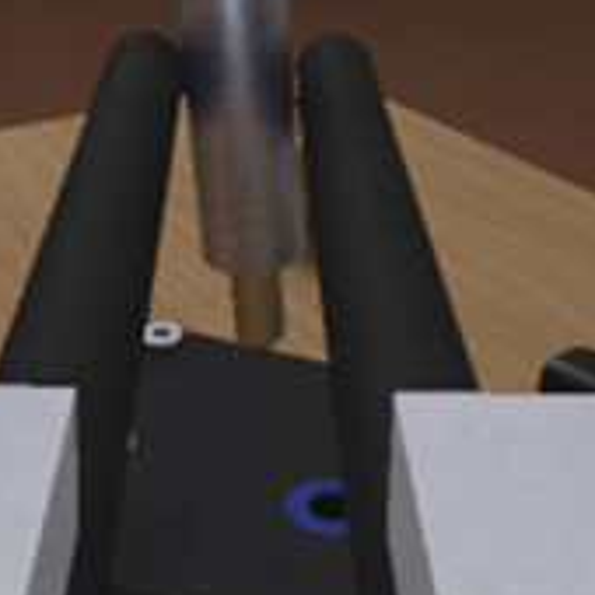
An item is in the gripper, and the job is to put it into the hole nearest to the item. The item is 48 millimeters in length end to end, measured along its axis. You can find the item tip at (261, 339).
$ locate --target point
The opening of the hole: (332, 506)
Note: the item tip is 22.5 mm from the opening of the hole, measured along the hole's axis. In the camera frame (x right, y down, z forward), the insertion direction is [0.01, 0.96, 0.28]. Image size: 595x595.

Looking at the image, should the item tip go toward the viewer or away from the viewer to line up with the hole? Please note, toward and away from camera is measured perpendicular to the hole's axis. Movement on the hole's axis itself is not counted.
Away
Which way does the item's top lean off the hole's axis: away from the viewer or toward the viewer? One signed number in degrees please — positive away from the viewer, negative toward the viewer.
-4
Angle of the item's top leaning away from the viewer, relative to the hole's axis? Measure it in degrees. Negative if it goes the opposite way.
-4
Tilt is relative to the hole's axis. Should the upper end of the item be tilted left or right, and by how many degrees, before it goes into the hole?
Right, 4 degrees
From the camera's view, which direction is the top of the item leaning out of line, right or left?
Left
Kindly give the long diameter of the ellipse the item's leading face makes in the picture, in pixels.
35 px
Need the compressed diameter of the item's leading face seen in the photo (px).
19 px
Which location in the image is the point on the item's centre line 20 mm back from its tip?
(246, 172)
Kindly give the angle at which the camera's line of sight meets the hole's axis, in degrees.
55°
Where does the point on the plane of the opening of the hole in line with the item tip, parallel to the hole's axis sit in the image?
(262, 519)
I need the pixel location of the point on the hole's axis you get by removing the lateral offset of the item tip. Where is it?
(334, 328)
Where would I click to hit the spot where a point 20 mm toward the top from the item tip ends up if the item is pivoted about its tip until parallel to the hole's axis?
(260, 166)
